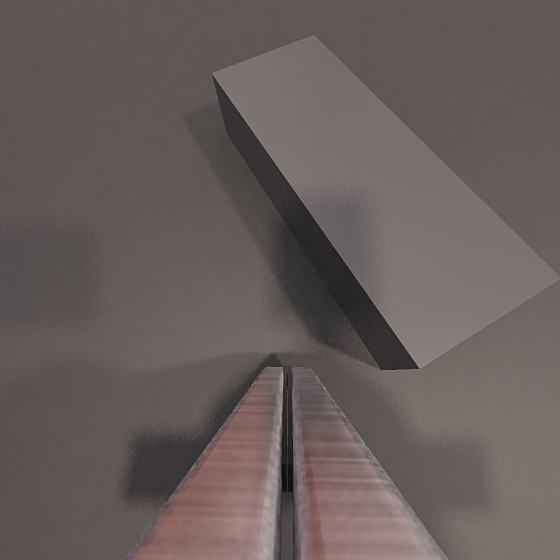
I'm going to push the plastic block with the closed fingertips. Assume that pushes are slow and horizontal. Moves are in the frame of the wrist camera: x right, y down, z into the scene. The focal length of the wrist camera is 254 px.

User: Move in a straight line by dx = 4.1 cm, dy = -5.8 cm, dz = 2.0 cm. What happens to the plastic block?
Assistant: It slides, and turns counterclockwise by about 25° (seen from above).

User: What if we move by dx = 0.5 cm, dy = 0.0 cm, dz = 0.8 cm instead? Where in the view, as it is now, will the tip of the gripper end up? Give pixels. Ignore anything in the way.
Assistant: (301, 368)

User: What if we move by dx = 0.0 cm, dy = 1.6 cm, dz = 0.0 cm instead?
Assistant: (287, 424)

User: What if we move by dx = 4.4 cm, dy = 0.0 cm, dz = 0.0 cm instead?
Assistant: (418, 376)
